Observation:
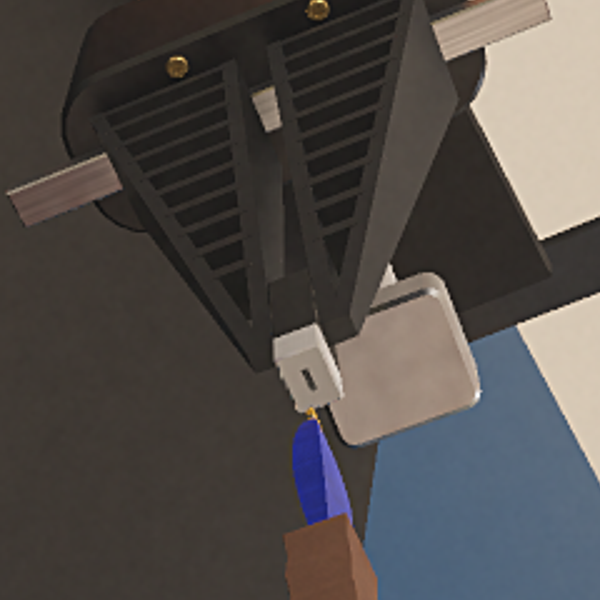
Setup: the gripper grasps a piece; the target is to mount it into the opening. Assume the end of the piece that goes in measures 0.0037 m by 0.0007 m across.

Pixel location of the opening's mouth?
(309, 379)
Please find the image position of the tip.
(313, 411)
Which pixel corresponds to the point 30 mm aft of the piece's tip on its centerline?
(329, 552)
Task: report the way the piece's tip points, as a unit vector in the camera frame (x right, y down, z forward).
[-0.05, -0.45, 0.89]
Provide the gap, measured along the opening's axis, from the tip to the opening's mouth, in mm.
25 mm
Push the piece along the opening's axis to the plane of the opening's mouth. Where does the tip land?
(302, 322)
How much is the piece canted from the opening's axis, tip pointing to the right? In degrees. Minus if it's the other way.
0.2
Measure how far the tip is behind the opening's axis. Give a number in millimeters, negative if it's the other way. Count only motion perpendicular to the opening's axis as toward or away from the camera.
-10
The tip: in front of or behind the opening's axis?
In front
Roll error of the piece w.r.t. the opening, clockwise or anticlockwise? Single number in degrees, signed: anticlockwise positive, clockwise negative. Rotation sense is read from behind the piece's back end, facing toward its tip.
0.0
